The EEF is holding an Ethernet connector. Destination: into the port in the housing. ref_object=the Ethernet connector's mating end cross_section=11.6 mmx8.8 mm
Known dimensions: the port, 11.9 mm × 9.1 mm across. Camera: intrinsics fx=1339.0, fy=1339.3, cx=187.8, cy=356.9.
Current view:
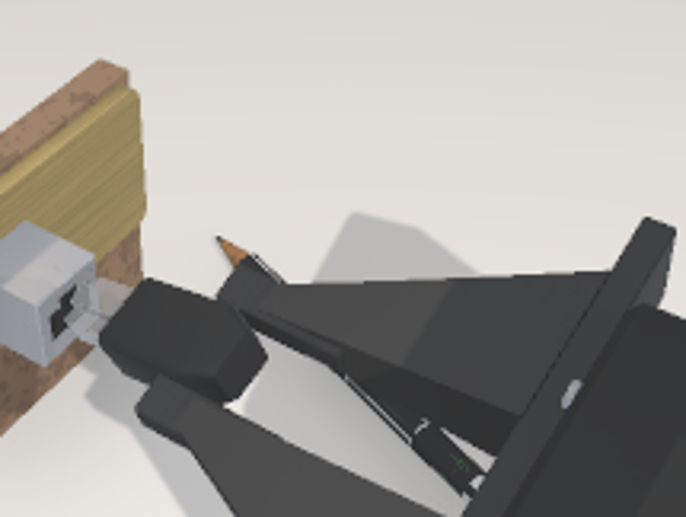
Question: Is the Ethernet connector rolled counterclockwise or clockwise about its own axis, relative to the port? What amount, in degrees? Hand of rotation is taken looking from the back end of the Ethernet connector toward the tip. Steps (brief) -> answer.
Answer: Across its tip, its midline runs from [72, 330] to [108, 286]
Matched to the port, that would run from [68, 323] to [111, 293]
So it's rolled about 18° counterclockwise
Answer: Counterclockwise, 18°
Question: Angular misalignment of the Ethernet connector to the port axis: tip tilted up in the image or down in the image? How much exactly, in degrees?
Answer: Down, 4°
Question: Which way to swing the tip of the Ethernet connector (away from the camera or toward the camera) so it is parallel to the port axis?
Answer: Toward
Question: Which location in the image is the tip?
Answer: [90, 308]
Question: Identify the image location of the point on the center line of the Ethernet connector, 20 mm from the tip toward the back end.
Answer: [153, 332]
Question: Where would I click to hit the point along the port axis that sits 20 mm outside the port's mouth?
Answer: [150, 353]
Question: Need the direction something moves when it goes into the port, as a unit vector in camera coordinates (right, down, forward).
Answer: [-0.80, -0.41, 0.42]
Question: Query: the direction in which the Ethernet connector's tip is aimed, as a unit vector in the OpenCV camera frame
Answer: [-0.65, -0.26, 0.72]
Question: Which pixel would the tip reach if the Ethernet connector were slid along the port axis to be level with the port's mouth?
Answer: [82, 304]
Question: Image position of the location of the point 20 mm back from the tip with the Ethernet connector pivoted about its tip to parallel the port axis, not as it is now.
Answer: [170, 349]
